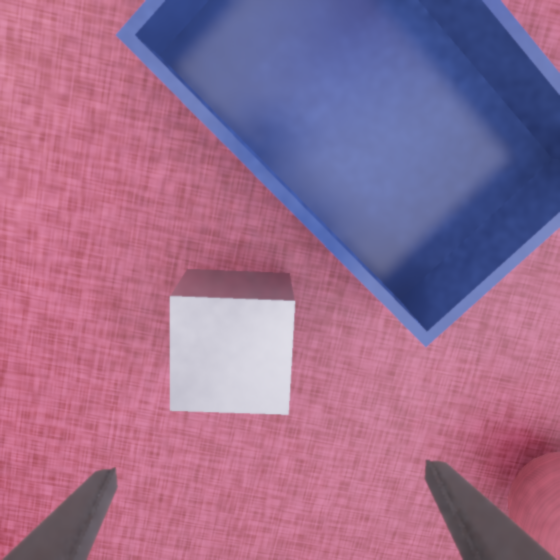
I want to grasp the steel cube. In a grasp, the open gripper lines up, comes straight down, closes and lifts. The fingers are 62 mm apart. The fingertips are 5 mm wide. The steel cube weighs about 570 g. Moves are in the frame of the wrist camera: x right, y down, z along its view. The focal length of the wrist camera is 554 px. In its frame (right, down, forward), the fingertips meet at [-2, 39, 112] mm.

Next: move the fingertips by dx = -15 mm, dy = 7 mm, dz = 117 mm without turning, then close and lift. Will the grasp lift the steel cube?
No.

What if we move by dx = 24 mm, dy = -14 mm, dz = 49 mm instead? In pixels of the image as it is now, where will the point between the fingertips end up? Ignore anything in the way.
[355, 364]

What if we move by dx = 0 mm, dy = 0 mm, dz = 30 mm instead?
[273, 432]
